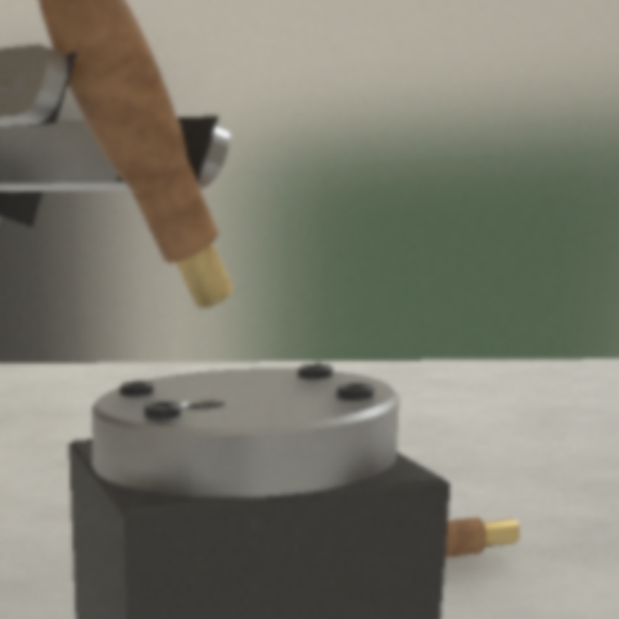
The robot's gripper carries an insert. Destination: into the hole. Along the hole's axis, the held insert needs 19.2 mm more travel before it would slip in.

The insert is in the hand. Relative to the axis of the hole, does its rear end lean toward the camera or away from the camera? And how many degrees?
toward, 17°
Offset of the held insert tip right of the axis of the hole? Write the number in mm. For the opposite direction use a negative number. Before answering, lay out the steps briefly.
Leading end at (214, 297), hole at (203, 404)
Gap along the axis ≈ 19.2 mm
Pushed straight in, it lands at (214, 400)
Its miss has a component of 11.4 px right
Scale that way ≈ 5.37 px/mm
Offset = 11.4 / 5.37 = 2.1 mm
Final answer: 2.1
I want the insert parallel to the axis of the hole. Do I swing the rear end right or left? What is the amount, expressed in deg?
right, 23°
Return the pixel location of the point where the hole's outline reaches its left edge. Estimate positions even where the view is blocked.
(182, 405)
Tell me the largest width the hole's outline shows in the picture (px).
42 px
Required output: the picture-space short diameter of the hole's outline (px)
9 px
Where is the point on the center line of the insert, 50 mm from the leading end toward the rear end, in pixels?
(97, 42)
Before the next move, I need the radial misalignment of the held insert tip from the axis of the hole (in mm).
3.9 mm
